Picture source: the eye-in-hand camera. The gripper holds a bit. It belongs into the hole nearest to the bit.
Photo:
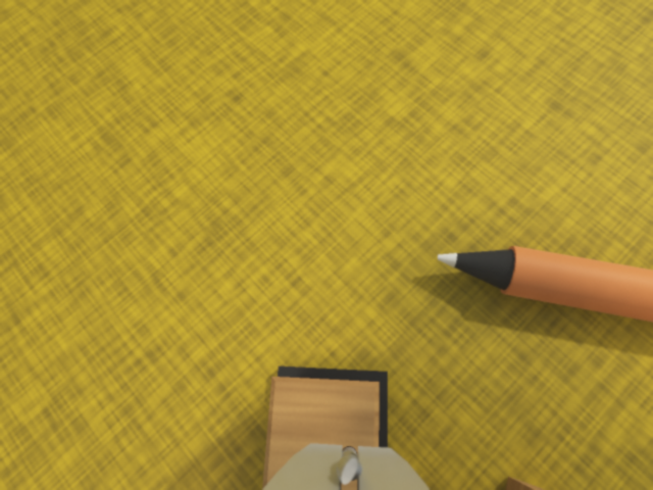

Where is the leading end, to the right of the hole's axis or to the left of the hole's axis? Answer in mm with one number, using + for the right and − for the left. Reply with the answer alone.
0.0
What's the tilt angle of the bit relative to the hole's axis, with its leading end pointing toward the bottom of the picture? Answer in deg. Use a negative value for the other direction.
+4
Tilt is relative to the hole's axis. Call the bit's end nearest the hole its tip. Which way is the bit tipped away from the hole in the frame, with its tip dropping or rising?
dropping
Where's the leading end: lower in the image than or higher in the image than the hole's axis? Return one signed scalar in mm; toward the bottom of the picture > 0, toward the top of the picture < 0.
0.0
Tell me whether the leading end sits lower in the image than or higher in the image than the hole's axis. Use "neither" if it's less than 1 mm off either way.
neither
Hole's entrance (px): x=349, y=455
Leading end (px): x=349, y=455
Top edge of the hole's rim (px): x=348, y=446
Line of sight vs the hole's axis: 7°
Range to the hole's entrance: 12.2 cm
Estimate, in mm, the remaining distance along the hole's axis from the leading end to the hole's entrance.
Hard to tell from nearly end-on: about 0 to 10 mm. A side view would settle it.
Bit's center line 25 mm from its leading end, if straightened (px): x=347, y=471
